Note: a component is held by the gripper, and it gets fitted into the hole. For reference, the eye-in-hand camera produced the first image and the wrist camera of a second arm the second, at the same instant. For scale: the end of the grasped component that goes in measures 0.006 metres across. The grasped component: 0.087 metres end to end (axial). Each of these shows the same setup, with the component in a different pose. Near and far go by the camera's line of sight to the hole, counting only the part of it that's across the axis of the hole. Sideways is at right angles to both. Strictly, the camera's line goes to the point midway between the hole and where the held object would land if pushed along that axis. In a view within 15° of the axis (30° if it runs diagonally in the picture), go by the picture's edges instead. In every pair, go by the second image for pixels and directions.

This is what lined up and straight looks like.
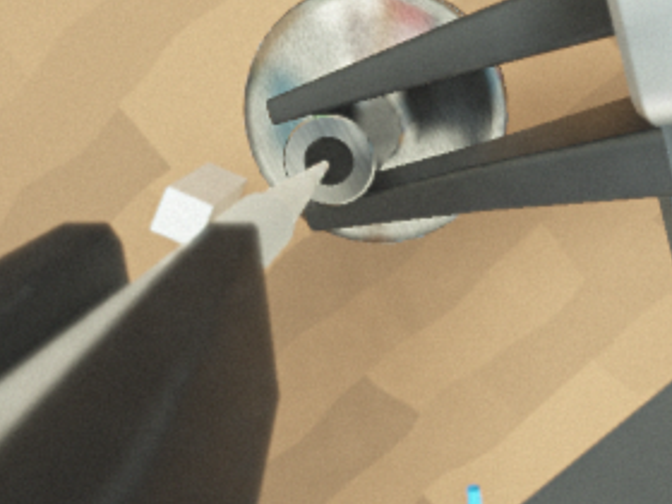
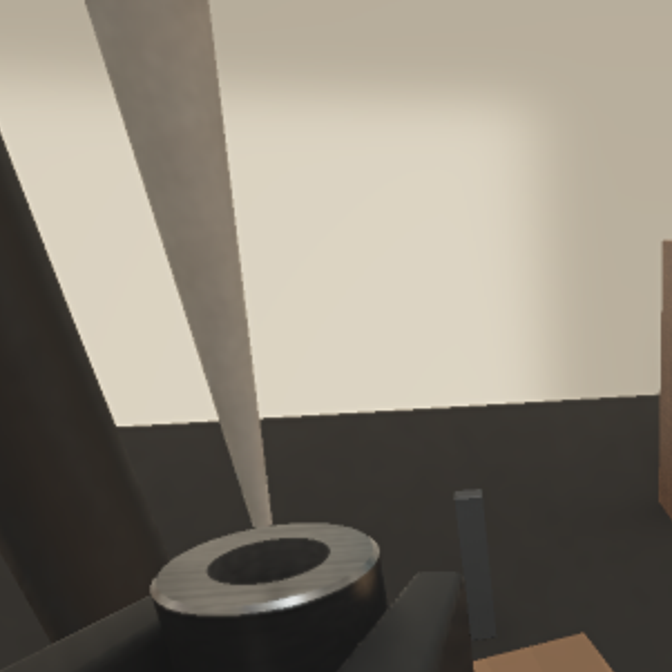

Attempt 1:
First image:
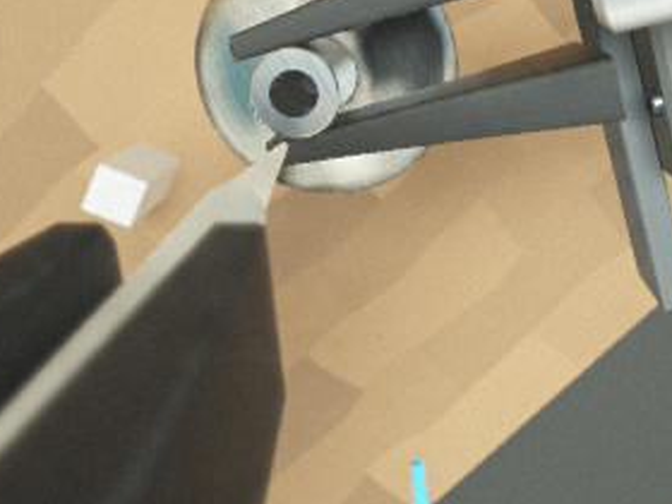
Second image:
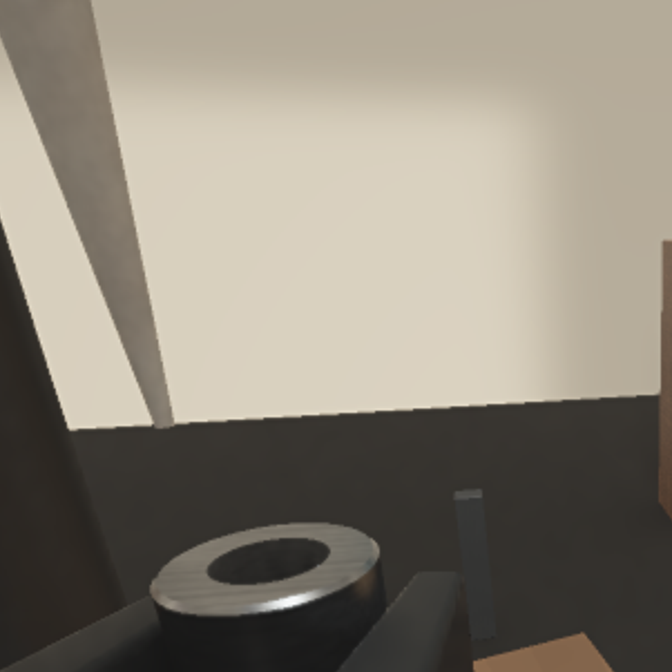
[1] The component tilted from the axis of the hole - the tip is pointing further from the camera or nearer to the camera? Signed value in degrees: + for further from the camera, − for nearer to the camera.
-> -2
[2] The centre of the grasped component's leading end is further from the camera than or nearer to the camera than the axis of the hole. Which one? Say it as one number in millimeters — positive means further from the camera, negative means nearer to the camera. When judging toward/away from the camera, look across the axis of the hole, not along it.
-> 5.5
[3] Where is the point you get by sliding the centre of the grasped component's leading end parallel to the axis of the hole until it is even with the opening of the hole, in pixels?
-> (196, 545)

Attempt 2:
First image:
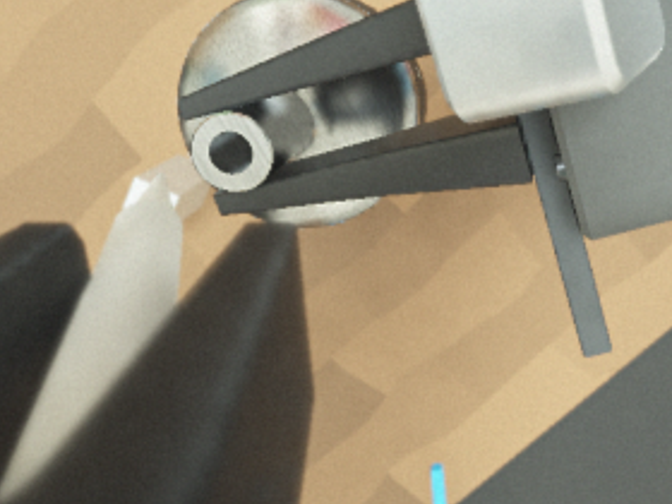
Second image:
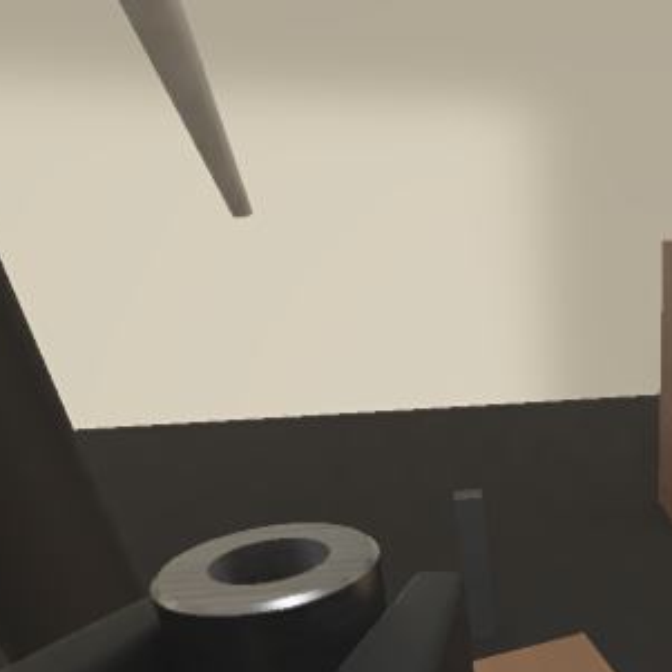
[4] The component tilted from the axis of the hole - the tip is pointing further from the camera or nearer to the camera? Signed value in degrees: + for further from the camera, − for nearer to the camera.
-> 16
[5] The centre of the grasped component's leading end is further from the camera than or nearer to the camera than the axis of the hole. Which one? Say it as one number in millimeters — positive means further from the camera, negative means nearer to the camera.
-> 1.3
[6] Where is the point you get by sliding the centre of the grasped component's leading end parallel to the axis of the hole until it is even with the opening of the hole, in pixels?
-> (307, 546)

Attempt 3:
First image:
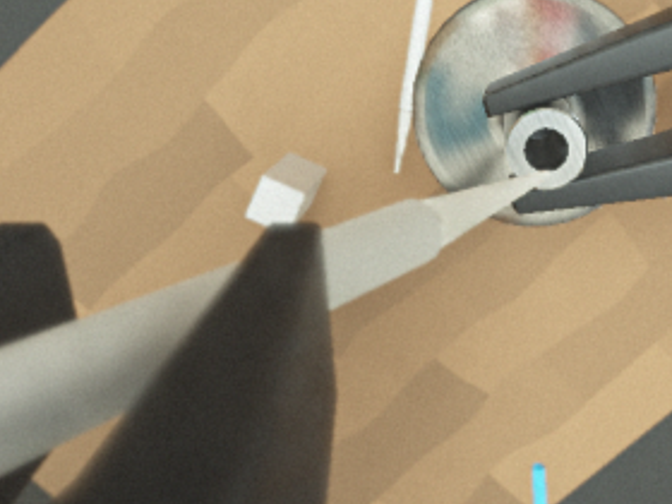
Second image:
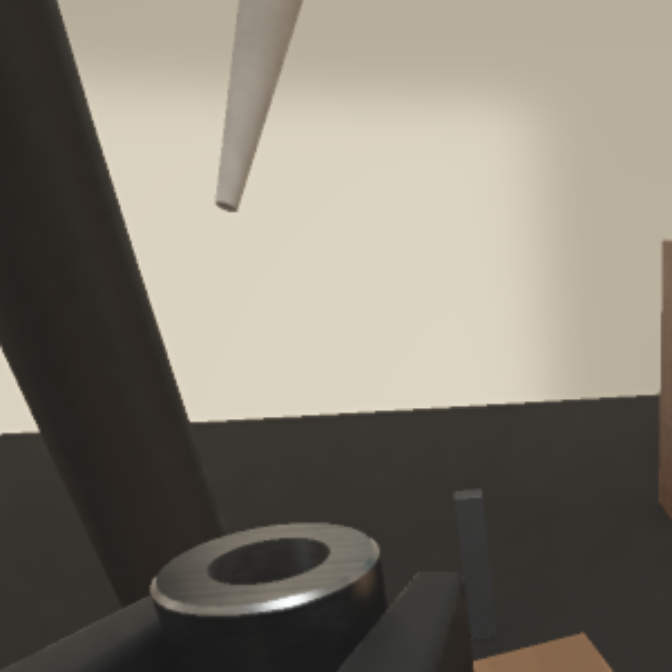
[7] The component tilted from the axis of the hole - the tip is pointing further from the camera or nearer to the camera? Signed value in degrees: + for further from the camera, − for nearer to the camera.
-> -22
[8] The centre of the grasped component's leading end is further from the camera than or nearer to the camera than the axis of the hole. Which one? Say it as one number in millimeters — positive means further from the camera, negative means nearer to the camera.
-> 0.2
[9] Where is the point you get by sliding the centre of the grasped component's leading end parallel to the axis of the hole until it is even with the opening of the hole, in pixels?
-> (296, 553)

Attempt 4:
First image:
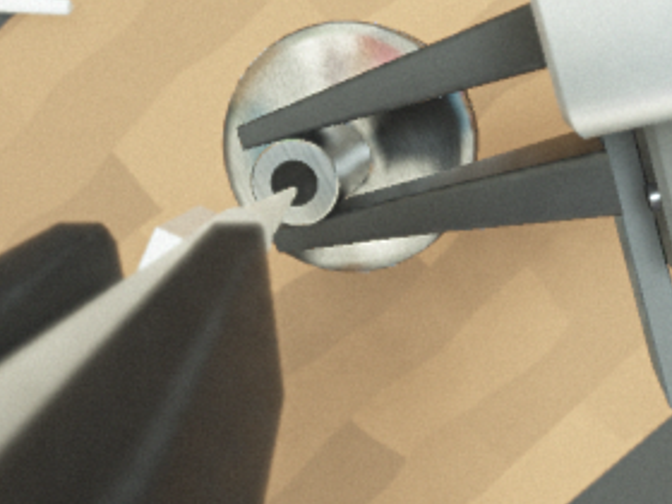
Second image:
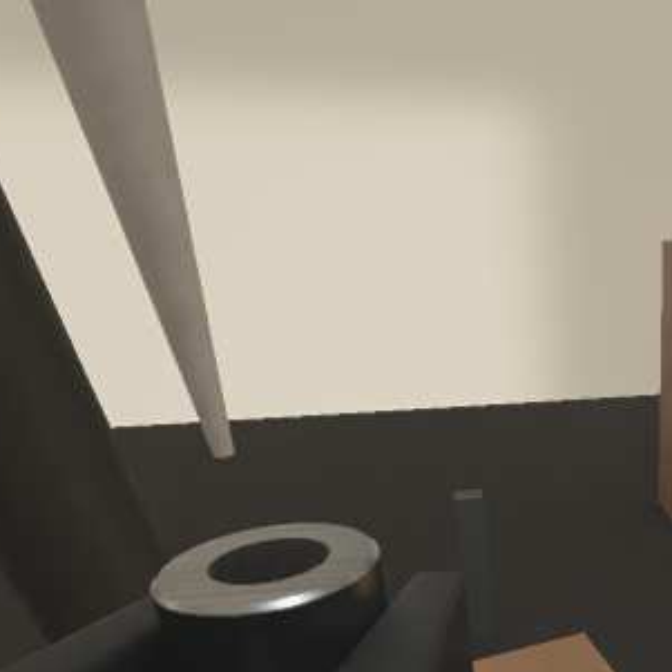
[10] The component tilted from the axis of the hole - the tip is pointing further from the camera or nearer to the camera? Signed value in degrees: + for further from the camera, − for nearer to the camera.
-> 3
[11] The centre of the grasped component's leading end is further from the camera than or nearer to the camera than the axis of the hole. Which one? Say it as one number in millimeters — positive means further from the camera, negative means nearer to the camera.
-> -1.5
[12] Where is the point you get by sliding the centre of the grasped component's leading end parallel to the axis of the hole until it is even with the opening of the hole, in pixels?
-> (251, 571)
